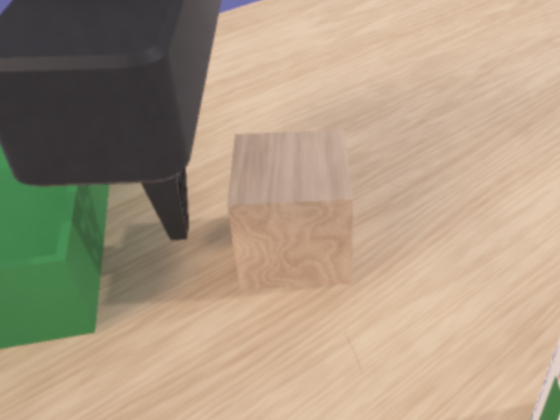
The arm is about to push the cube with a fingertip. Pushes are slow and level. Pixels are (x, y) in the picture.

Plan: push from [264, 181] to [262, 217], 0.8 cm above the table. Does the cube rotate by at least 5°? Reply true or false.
true
